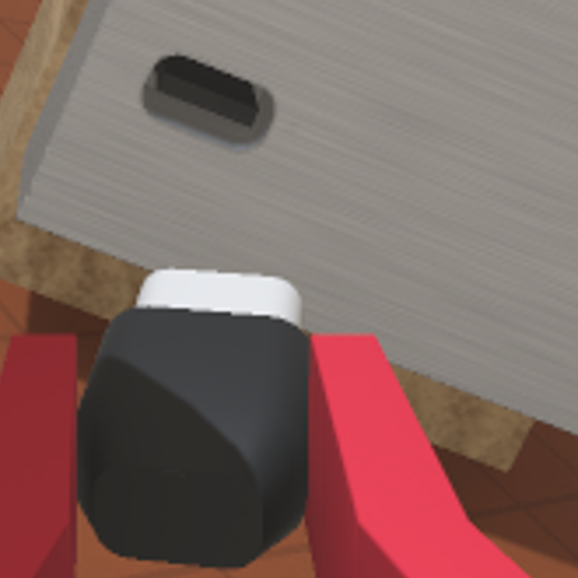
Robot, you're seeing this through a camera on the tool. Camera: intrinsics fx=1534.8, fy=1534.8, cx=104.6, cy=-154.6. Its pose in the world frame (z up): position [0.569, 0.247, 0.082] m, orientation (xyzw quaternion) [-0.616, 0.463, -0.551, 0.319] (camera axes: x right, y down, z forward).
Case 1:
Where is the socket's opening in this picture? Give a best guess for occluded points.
[208, 103]

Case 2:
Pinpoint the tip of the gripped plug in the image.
[220, 311]

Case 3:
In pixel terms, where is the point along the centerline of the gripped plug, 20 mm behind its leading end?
[196, 428]

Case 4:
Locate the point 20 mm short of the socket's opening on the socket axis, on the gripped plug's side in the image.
[221, 173]

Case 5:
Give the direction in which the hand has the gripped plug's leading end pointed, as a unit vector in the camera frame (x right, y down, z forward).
[0.17, -0.17, 0.97]

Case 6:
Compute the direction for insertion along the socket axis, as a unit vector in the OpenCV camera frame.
[0.00, -0.20, 0.98]

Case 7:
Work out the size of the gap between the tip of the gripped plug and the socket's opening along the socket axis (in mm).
38.3

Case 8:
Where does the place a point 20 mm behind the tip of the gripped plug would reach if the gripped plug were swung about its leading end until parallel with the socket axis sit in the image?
[239, 436]

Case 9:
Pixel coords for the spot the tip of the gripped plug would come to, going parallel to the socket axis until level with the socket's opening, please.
[196, 147]

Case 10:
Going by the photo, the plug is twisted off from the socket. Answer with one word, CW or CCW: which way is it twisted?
CCW

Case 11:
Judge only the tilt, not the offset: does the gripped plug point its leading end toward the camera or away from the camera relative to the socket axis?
away

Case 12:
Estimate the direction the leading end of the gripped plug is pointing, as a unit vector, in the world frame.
[0.98, -0.21, 0.04]

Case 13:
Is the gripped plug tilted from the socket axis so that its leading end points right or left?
right

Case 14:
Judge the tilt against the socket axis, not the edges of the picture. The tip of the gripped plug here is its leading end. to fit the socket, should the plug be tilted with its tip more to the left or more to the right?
left

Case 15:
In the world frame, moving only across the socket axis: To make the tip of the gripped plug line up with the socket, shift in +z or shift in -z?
+z

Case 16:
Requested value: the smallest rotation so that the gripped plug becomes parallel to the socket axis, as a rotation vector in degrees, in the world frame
[0, 2, 10]

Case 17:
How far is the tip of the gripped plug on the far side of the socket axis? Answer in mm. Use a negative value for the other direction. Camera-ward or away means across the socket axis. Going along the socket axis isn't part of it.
5.3

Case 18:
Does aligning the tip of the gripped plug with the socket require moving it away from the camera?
no

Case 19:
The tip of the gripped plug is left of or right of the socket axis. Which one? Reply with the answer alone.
left

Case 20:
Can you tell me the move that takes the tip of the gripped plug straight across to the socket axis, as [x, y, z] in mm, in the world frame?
[0.0, 0.9, 5.6]
